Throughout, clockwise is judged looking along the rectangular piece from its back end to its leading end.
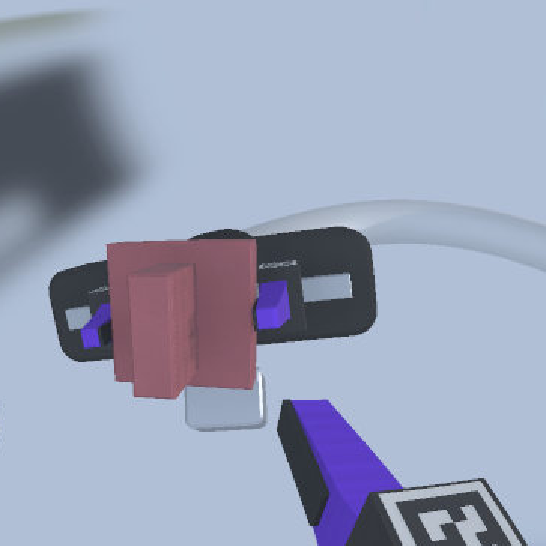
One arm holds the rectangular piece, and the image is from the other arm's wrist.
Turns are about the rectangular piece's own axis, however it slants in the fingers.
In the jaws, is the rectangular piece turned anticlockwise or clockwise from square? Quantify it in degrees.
anticlockwise, 8°
